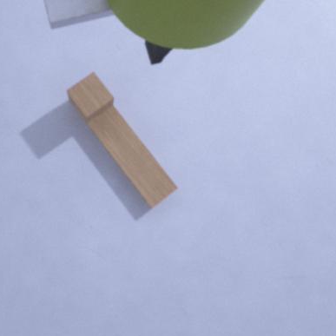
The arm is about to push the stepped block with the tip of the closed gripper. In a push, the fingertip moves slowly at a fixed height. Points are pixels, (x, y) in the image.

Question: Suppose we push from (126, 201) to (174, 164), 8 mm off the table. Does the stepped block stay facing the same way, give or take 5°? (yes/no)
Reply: no
